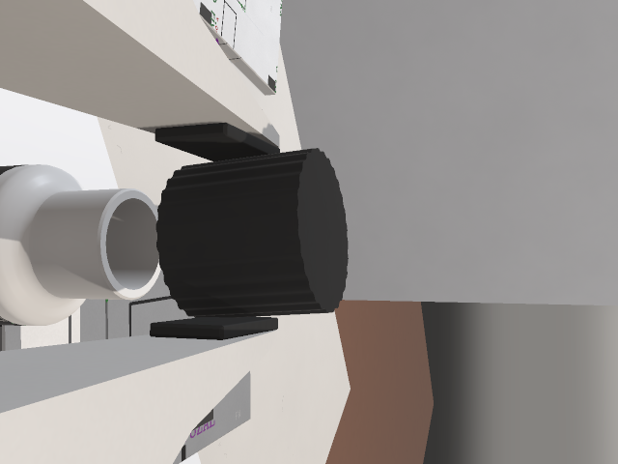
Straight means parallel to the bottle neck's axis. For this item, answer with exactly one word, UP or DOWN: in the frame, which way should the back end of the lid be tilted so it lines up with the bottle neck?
DOWN
